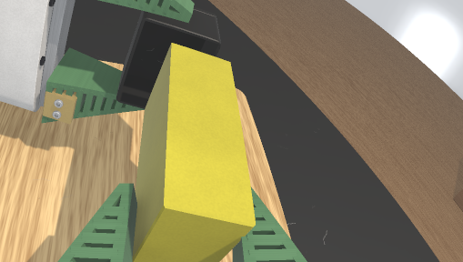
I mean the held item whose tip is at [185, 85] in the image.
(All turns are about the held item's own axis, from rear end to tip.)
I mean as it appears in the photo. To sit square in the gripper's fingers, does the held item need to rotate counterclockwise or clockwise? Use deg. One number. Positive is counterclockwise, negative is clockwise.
20.5
